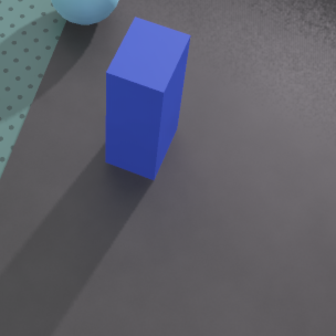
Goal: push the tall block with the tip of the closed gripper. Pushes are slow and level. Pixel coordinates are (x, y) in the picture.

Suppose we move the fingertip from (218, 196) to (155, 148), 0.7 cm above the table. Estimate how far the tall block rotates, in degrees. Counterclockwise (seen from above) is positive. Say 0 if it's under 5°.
0
